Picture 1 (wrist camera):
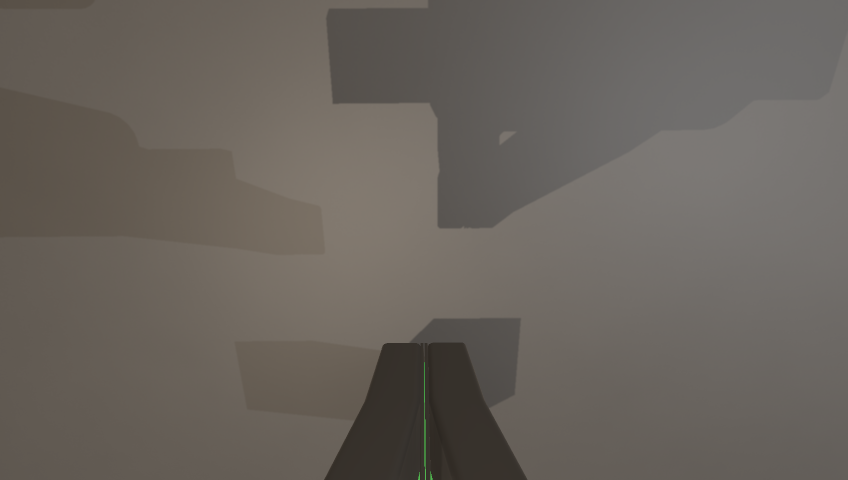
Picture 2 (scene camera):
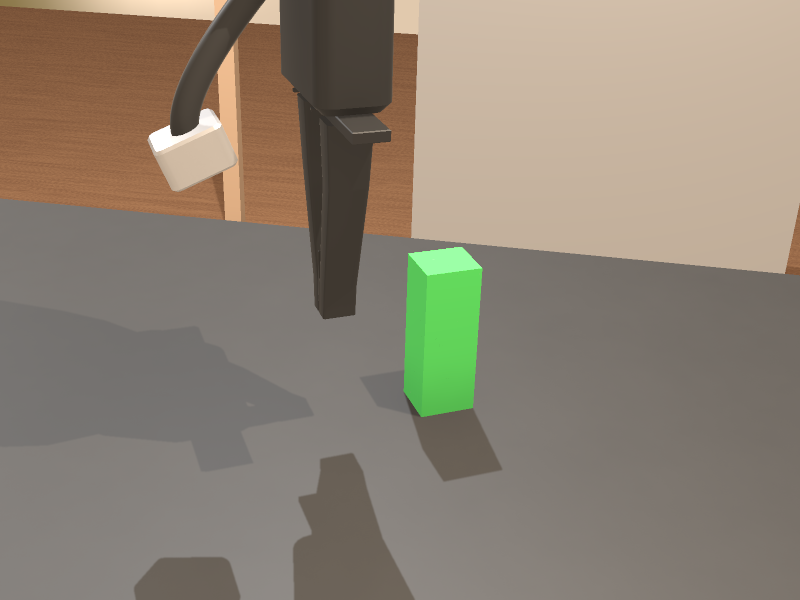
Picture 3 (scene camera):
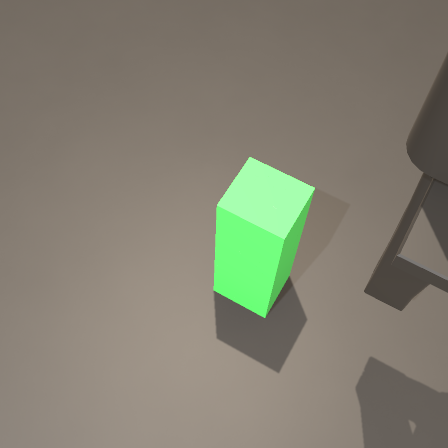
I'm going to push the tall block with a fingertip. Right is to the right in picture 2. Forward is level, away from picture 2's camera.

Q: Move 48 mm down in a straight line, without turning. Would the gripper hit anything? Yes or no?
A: No
